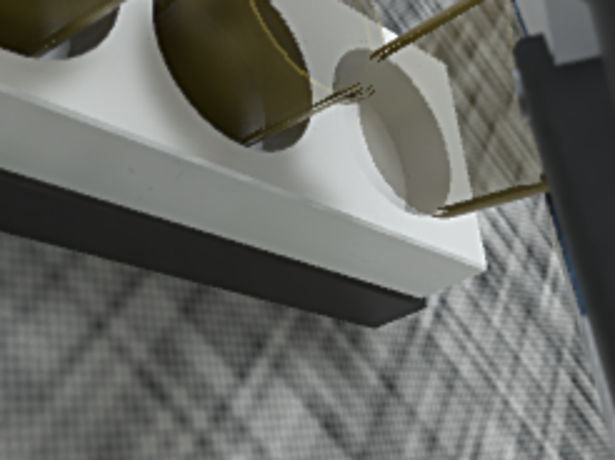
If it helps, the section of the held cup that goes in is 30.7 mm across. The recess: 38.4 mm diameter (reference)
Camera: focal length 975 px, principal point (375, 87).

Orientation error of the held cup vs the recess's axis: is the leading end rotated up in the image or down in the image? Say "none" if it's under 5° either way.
none
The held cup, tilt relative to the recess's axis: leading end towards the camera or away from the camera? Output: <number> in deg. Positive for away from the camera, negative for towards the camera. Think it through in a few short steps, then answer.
If it were straight, the held cup would be seen about 62° from end-on
It's seen about 51° from end-on
Its tail end leans 62 - 51 = 11° towards the camera, so its leading end points away from the camera
Answer: 11
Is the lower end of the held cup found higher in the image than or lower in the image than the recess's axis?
lower
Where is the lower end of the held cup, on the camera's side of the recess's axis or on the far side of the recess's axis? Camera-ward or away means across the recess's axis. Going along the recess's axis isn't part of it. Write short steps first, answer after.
Leading end at (426, 127), recess at (395, 130)
Gap along the axis ≈ 25.6 mm
Pushed straight in, it lands at (313, 186)
Its miss has a component of 97.6 px towards the camera
Scale that way ≈ 2.76 px/mm
Offset = 97.6 / 2.76 = 35.4 mm
Answer: camera's side
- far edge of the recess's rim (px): (432, 110)
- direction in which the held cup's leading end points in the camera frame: [-0.69, 0.33, 0.65]
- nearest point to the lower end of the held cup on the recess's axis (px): (495, 76)
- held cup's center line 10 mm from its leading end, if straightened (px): (475, 102)
